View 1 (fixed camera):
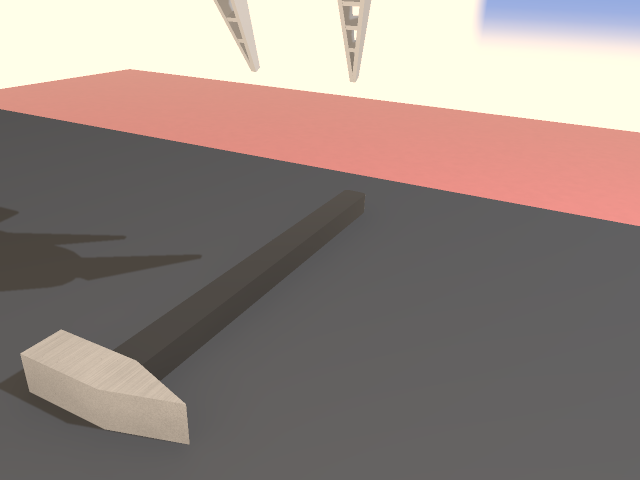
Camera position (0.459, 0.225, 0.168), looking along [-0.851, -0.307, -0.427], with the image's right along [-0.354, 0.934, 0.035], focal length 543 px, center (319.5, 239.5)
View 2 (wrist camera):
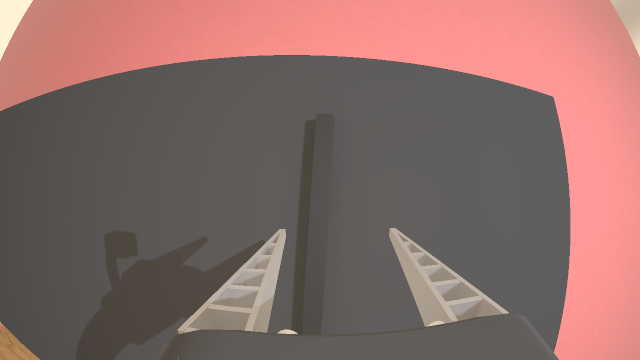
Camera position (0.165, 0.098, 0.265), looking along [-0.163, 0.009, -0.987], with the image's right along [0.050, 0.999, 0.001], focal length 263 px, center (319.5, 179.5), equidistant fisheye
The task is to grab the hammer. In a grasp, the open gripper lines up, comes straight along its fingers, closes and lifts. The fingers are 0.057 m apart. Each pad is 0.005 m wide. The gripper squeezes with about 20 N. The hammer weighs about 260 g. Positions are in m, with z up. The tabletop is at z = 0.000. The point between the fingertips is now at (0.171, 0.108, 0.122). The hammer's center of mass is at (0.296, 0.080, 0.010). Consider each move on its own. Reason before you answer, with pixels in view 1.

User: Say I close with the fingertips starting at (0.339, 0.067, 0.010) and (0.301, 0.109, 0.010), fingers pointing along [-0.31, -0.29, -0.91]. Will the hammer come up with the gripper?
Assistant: Open fingertips: (43, 409) and (187, 378)
Their height above the table: 0.010 m
Way in: clear.
The fingers overlap it by 0.014 m from their tips.
Width at the pads: 0.031 m
Once gripped, the pads press on it about 10° from head-on.
Weight: about 260 g
Center of mass: (139, 355)
The pads can hold that.
Answer: Yes

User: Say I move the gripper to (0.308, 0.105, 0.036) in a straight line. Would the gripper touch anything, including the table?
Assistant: Path of the gripper's tip: (303, 74) to (165, 335)
Height above the table: 0.122 m to 0.036 m
Nothing is in the way.
Answer: No.

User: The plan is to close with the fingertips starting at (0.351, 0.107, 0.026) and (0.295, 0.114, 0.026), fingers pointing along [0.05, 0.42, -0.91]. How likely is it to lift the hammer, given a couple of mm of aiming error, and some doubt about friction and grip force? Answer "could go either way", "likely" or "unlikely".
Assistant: Open fingertips: (97, 427) and (203, 343)
Their height above the table: 0.026 m
Way in: clear.
Between the pads: nothing. They close 0.005 m short of it.
Answer: unlikely
